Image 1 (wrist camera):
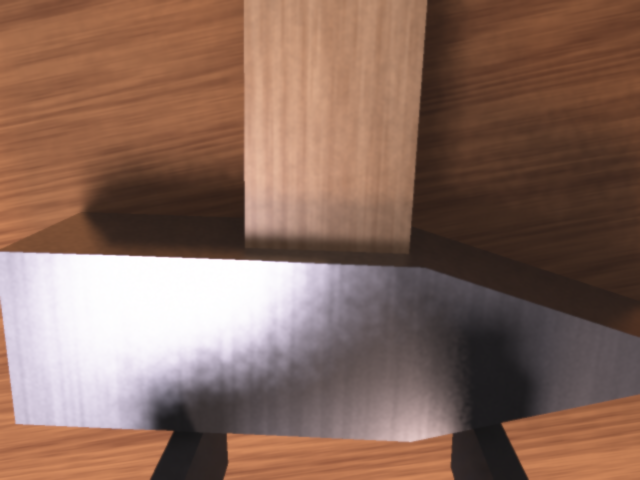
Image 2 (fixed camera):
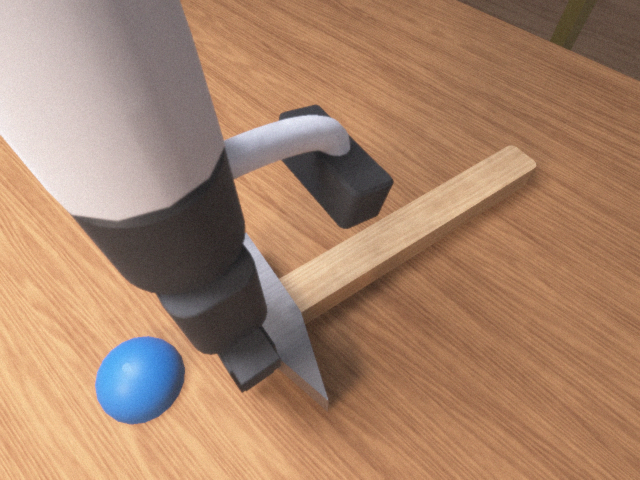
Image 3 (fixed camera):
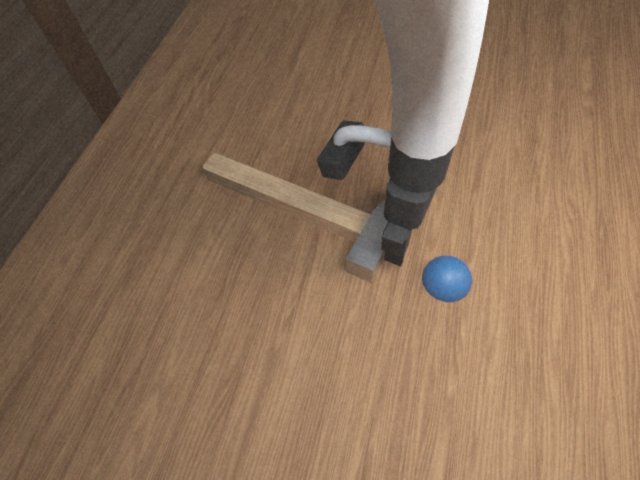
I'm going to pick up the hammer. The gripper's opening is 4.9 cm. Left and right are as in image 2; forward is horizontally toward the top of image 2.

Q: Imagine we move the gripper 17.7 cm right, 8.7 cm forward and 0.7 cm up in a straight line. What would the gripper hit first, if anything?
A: The hammer
